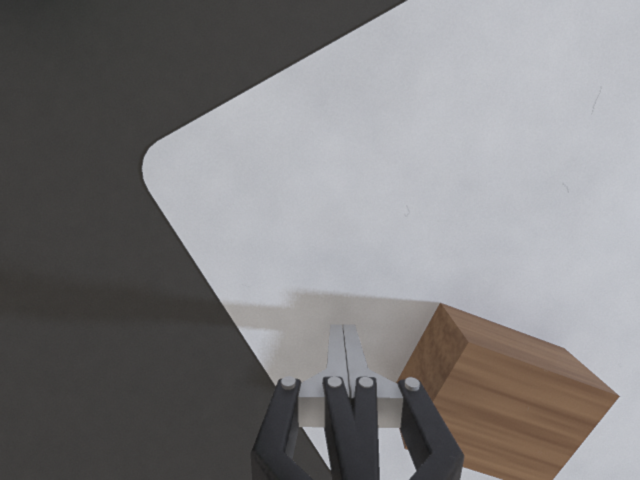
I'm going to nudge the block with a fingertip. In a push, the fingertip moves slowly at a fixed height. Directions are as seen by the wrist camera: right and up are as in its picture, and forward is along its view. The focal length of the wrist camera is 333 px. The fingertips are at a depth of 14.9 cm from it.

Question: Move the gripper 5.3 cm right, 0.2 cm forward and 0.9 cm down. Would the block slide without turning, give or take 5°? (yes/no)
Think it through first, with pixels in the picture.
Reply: The push goes from [342, 336] to [457, 353].
In the picture, it goes mostly right.
The center of mass is at [490, 394]. Projected to the push's height, it's at [484, 386].
The push's line passes above the center of mass.
Pushing right, above the center of mass, turns it clockwise.
Answer: no
